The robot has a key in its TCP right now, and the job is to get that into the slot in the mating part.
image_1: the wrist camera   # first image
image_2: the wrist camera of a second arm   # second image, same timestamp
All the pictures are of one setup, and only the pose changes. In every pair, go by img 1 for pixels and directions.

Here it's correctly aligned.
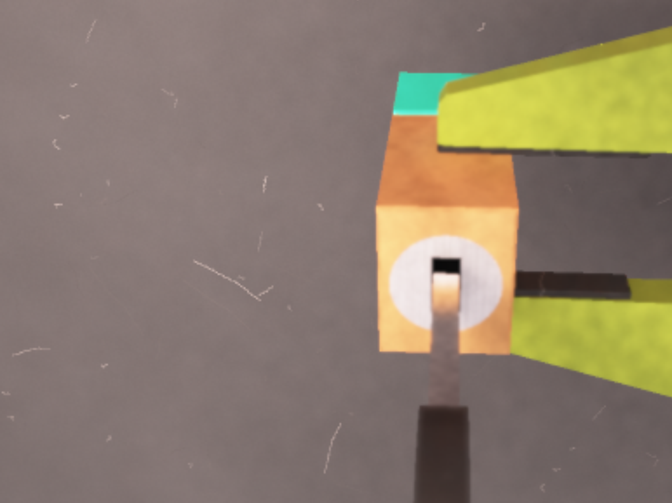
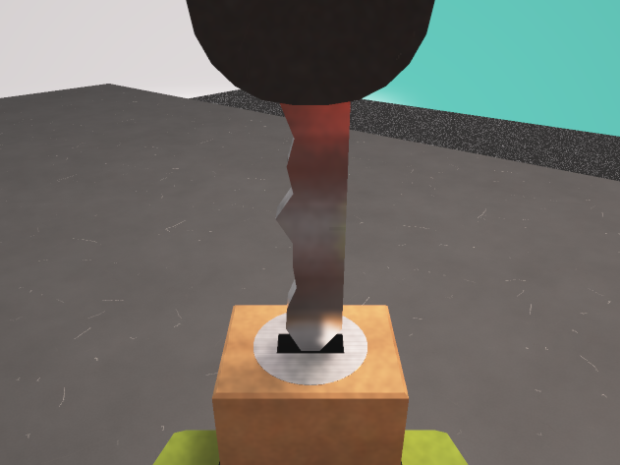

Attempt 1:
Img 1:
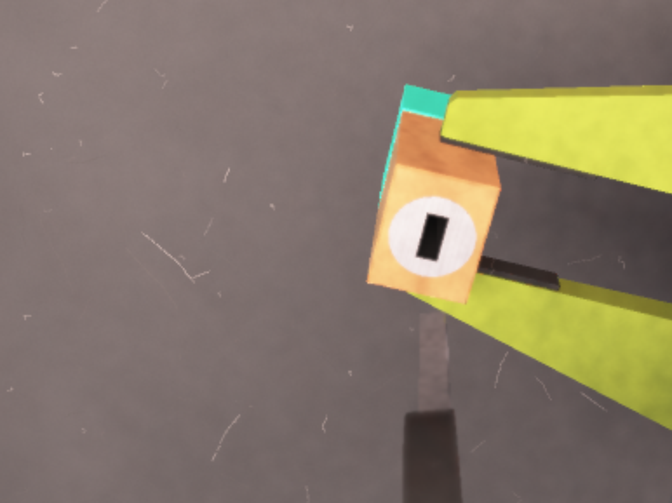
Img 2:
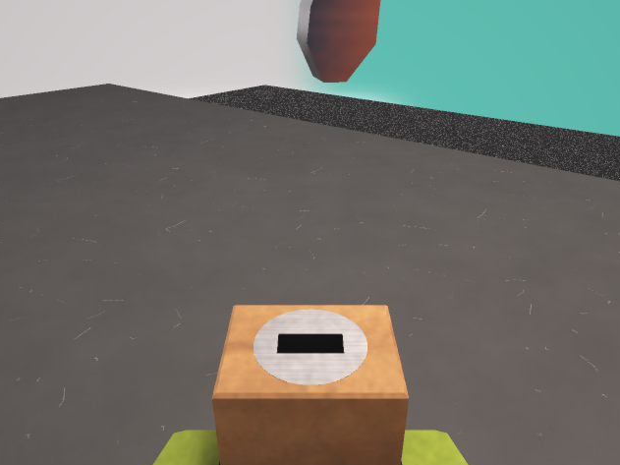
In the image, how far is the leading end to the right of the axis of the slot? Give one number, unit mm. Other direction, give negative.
0

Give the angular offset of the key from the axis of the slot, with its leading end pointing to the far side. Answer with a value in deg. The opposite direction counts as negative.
3

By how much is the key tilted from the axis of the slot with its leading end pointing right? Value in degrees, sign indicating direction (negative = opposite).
-1

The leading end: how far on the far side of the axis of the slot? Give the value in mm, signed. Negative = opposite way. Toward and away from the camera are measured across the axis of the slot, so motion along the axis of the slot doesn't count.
-2

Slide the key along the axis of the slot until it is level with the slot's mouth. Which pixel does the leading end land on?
[434, 227]

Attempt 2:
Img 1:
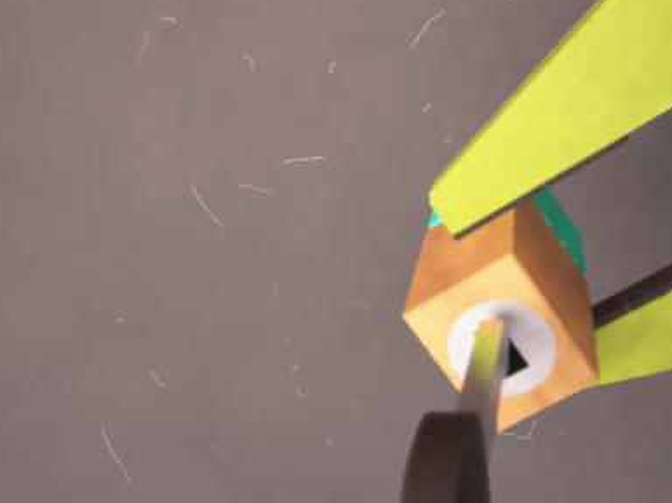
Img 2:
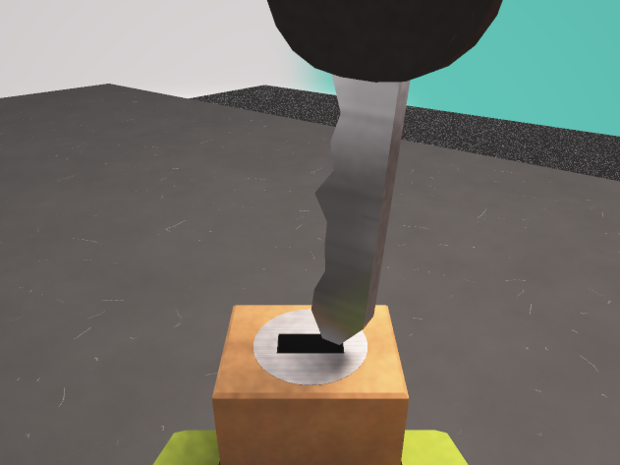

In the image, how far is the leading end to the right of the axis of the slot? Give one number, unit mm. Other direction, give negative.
-1

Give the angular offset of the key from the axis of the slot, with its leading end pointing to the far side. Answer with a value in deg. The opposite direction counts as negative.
2

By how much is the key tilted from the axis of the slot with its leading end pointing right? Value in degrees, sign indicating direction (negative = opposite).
4

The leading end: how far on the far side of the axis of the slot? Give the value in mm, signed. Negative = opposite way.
-3

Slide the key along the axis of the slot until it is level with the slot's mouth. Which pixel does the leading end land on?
[497, 326]

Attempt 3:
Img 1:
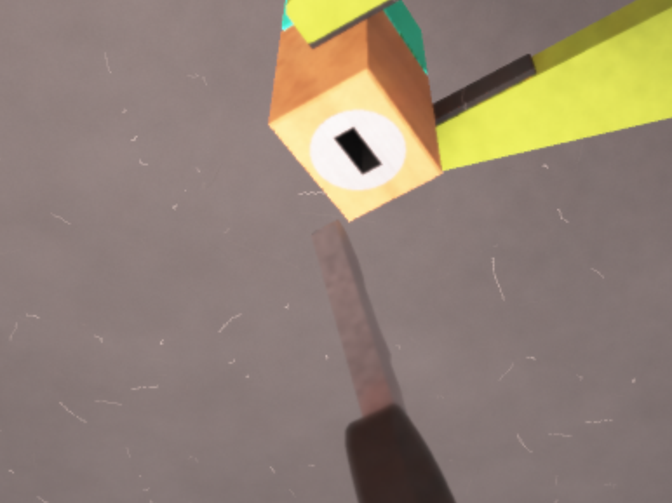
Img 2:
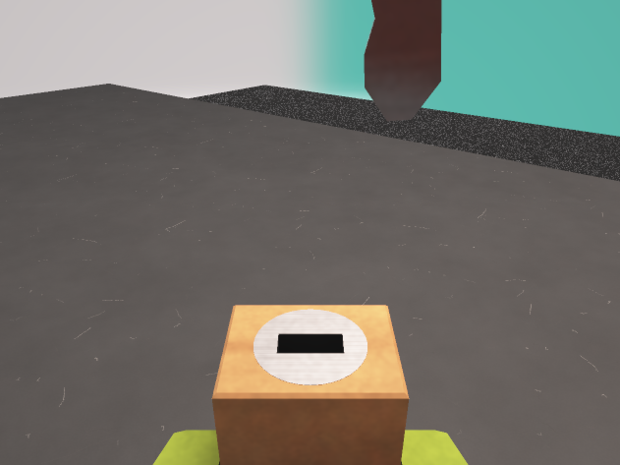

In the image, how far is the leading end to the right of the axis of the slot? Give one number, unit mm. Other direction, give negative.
-3

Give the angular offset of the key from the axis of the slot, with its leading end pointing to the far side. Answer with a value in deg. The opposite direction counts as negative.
-2

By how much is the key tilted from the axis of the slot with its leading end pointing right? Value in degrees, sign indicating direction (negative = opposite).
-12

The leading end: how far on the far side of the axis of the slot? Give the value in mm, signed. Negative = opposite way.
-7

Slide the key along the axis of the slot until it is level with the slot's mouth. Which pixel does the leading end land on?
[333, 106]

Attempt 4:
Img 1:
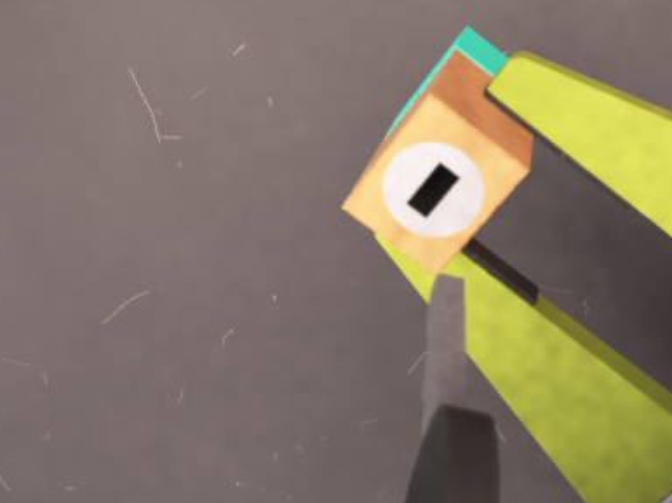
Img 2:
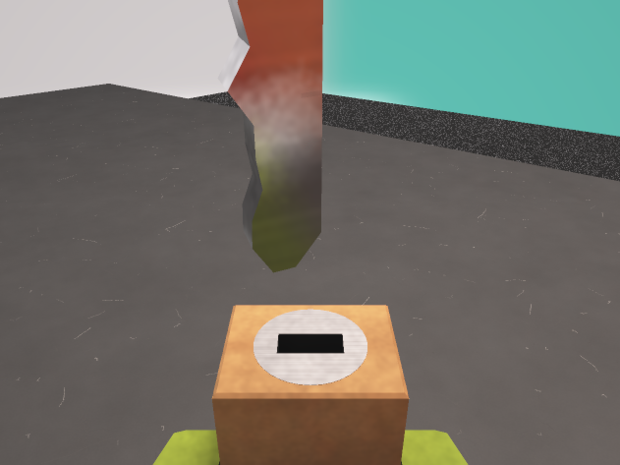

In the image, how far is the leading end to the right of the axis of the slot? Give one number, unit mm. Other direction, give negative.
5

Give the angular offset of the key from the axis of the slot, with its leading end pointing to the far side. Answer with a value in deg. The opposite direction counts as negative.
-3

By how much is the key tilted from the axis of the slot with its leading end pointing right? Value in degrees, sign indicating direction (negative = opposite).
-8

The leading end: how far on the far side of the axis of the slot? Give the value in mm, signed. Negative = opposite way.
5

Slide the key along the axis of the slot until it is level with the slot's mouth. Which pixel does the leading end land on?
[458, 234]
